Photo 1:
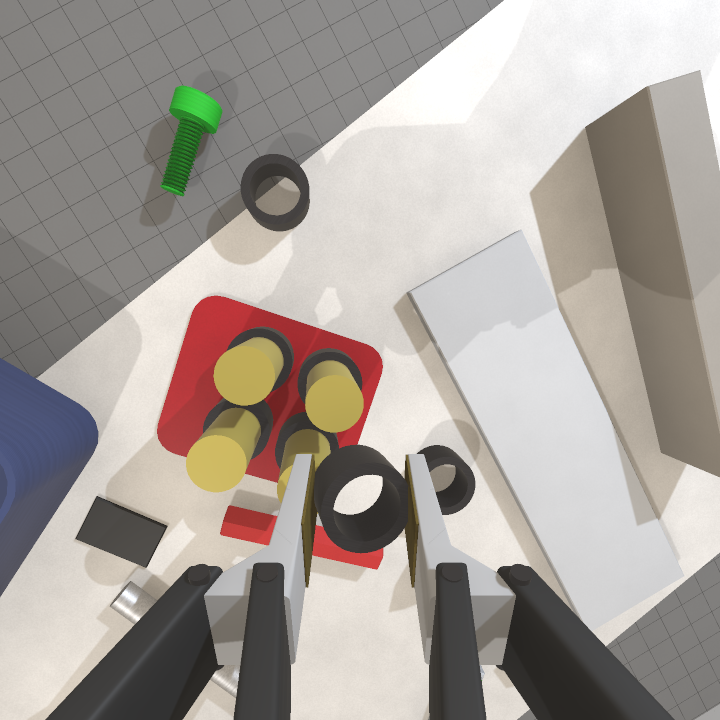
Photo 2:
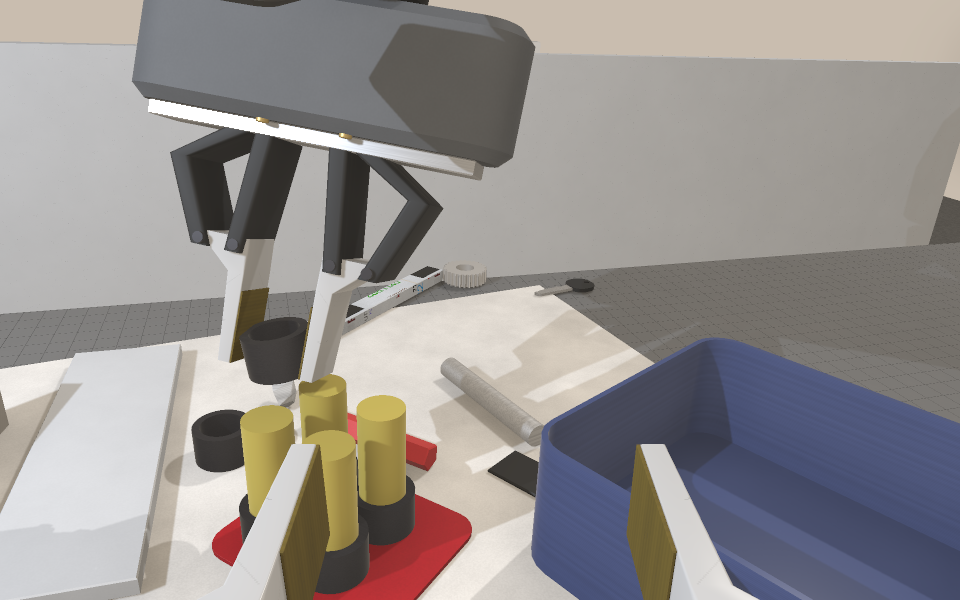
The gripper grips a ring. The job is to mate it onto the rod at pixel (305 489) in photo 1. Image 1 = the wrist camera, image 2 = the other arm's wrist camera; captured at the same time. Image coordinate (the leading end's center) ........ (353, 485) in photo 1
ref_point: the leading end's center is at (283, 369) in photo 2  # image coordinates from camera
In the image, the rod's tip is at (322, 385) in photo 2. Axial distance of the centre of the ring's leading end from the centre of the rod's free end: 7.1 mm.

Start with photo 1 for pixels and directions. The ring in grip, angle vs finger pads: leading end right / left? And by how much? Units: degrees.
Left, 14.5°
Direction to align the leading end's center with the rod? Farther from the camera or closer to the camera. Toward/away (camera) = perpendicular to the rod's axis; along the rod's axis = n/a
Farther
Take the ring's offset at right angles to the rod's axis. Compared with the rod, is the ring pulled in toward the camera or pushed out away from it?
Pulled in
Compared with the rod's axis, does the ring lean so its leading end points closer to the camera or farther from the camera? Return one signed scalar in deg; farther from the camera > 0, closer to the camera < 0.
-1.0
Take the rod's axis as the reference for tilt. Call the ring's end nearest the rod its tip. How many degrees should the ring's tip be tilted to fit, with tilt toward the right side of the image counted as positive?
8.6°
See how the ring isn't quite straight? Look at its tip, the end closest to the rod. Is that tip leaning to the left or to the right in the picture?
Left
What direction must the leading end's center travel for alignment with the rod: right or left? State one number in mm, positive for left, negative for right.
16
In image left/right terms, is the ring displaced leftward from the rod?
No
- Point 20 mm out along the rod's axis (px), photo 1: (304, 515)
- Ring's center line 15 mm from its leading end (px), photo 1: (365, 504)
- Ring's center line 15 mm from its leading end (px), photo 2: (275, 336)
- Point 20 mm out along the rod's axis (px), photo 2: (320, 342)
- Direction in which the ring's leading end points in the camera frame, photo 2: [0.11, 0.93, 0.35]
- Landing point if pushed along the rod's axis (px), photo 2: (284, 384)
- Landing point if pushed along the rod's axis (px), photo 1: (351, 477)
